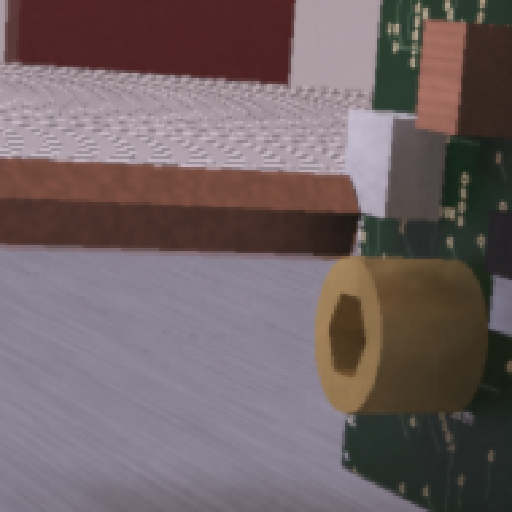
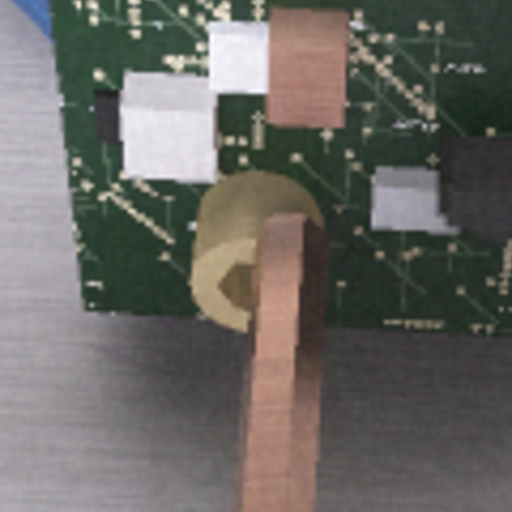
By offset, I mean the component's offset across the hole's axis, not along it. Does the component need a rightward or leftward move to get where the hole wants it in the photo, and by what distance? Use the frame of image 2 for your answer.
Leftward, 3.8 mm
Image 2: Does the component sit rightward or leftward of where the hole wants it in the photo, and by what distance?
Rightward, 3.8 mm
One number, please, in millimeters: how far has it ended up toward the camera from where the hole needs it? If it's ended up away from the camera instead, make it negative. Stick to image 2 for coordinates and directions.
+11.4 mm
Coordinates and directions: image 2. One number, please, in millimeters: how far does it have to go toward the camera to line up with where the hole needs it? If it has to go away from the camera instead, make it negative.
-11.4 mm
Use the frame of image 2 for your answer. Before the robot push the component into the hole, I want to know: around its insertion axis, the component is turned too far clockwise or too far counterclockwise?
Too far counterclockwise
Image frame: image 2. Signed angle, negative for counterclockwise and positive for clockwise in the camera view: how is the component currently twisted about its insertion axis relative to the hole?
-13°
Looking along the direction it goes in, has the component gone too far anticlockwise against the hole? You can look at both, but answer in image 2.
Yes
